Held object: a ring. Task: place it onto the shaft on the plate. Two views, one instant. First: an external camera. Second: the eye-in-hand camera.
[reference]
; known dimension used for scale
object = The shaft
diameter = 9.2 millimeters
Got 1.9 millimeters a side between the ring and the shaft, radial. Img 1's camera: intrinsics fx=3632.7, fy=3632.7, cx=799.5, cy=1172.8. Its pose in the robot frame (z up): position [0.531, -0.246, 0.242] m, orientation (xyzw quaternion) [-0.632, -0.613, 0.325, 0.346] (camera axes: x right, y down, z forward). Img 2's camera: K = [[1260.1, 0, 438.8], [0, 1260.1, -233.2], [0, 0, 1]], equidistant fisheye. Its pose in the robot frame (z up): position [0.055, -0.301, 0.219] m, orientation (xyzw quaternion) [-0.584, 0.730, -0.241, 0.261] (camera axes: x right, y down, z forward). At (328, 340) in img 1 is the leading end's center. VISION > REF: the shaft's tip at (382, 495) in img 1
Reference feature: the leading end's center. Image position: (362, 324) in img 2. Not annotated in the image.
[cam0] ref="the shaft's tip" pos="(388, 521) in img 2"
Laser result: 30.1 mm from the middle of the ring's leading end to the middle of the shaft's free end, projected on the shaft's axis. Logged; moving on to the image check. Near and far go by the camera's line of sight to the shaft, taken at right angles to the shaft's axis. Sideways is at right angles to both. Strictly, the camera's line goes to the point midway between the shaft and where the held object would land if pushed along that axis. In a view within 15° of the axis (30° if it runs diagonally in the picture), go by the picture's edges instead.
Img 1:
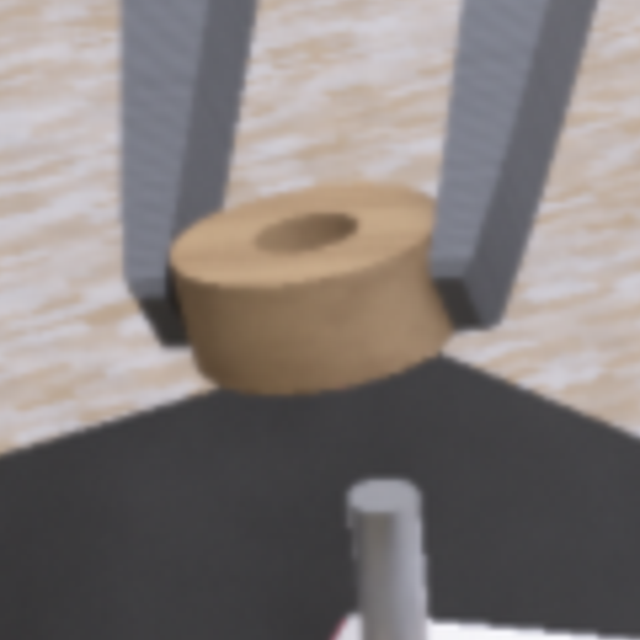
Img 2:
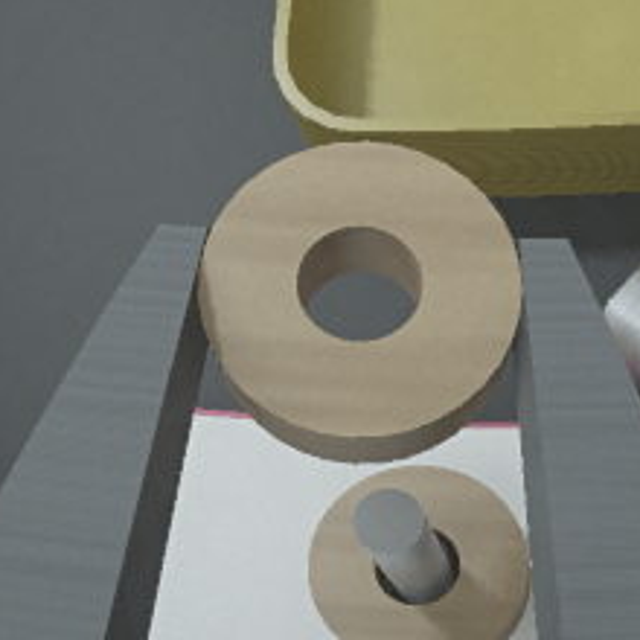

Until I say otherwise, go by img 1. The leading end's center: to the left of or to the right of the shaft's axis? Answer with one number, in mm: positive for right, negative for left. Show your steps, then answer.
Leading end at (328, 340), shaft at (382, 495)
Gap along the axis ≈ 30.1 mm
Pushed straight on, it lands at (348, 557)
Its miss has a component of 39.4 px left
Scale that way ≈ 7.72 px/mm
Offset = 39.4 / 7.72 = 5.1 mm
So: -5.1
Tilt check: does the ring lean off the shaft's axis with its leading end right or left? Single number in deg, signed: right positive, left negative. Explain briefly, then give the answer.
Leading end at (328, 340)
10 mm back along its center line: (312, 263)
If it were straight, that would be at (321, 264)
The difference has a component of 9.0 px left
At about 8.27 px/mm, that's 9.0 / 8.27 = 1.1 mm
Its tail end leans asin(1.1 / 10) = 6° that way, so its leading end points right
So: 6
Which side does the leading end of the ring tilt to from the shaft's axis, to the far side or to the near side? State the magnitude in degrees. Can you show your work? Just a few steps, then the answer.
Leading end at (328, 340)
10 mm back along its center line: (312, 263)
If it were straight, that would be at (321, 264)
The difference has a component of 3.0 px to the far side
At about 3.51 px/mm, that's 3.0 / 3.51 = 0.9 mm
Its tail end leans asin(0.9 / 10) = 5° that way, so its leading end points to the near side
So: Near side, 5°
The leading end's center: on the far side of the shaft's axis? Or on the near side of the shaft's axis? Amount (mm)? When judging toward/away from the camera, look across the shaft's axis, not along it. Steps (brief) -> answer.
Img 1: leading end at (328, 340), shaft at (382, 495)
Img 2: leading end at (362, 324), shaft at (388, 521)
Let g be the gap along the axis, d the offset away from img 1's camera, and s the offset to the right in img 1
s ≈ -5.1 mm
In img 1 it looks 19.1 mm out along the axis: 0.88 g + 0.47 d = 19.1
In img 2 it looks 21.0 mm out along the axis: 0.25 g - 0.93 d + 0.26 s = 21.0
Solving: g = 30.2 mm, d = -15.9 mm
So: Near side, 15.9 mm
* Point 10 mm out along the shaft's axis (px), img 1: (377, 426)
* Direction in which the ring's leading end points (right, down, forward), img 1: [0.12, 0.82, 0.56]
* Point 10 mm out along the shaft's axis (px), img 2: (377, 504)
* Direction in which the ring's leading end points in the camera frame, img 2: [-0.03, 0.69, 0.72]
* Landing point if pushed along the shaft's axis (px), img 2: (395, 403)
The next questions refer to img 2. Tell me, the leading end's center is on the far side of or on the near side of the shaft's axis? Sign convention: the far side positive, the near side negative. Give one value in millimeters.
14.7
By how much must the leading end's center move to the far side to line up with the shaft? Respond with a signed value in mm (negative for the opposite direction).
-14.7
